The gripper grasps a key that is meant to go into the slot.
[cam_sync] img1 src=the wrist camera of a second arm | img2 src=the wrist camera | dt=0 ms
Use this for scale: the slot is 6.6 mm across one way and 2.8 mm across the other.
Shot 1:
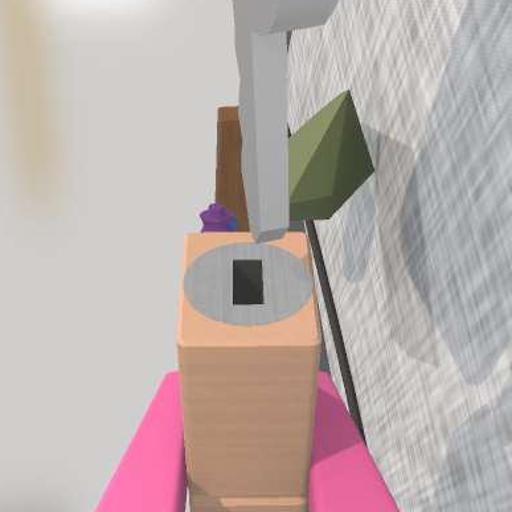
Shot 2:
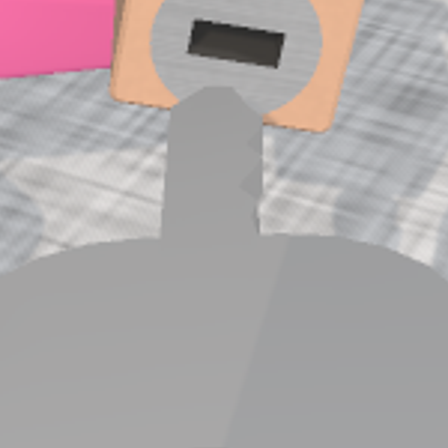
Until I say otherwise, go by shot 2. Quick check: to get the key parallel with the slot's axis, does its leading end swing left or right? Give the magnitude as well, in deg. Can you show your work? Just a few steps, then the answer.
Leading end at (218, 102)
30 mm back along its center line: (211, 345)
If it were straight, that would be at (229, 371)
The difference has a component of 16.3 px left
At about 18.7 px/mm, that's 16.3 / 18.7 = 0.9 mm
Its tail end leans asin(0.9 / 30) = 2° that way, so its leading end points right
Answer: Left, 2°
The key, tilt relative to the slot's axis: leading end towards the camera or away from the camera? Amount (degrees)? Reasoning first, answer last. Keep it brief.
If it were straight, the key would be seen about 29° from end-on
It's seen about 26° from end-on
Its tail end leans 29 - 26 = 3° towards the camera, so its leading end points away from the camera
Answer: Away, 3°
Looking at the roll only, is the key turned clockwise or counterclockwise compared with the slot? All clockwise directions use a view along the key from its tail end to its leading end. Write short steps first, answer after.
Across its leading end, its midline runs from (204, 103) to (232, 102)
Matched to the slot, that would run from (204, 100) to (231, 105)
So it's rolled about 13° counterclockwise
Answer: Counterclockwise
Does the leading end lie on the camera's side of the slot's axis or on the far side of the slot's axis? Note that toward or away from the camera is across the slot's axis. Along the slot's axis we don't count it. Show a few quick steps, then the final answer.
Shot 2: leading end at (218, 102), slot at (236, 43)
Shot 1: leading end at (266, 234), slot at (247, 281)
Let g be the gap along the axis, d the offset away from shot 2's camera, and s the offset to the right in shot 2
s ≈ -1.5 mm
In shot 2 it looks 3.9 mm out along the axis: 0.45 g + 0.89 d + 0.01 s = 3.9
In shot 1 it looks 4.1 mm out along the axis: 0.77 g + 0.16 d + 0.62 s = 4.1
Solving: g = 6.3 mm, d = 1.2 mm
Answer: Far side
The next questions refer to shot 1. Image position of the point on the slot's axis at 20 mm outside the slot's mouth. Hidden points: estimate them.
(248, 83)
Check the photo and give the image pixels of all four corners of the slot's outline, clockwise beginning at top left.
(232, 260), (261, 259), (264, 304), (232, 305)
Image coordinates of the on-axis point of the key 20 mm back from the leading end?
(257, 13)
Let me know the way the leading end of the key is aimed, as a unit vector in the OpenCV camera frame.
[0.05, 0.72, 0.69]
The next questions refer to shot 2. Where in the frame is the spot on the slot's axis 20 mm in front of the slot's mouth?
(245, 191)
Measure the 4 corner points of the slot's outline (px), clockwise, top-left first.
(193, 18), (285, 33), (277, 68), (186, 53)
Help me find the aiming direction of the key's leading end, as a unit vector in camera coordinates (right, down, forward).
[0.02, -0.45, 0.89]
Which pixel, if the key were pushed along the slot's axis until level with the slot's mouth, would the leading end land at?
(216, 60)
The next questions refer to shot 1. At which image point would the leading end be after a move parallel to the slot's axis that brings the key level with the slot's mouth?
(264, 289)
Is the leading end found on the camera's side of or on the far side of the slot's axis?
Camera's side
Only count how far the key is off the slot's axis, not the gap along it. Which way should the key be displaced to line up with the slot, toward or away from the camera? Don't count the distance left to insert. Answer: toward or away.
away
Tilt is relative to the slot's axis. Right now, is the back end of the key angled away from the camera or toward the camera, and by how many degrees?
Toward the camera, 2 degrees
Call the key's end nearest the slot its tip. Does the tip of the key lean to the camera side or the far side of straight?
It leans to the far side, by 2°.
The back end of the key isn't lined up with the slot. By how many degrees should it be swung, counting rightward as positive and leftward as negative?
+3°
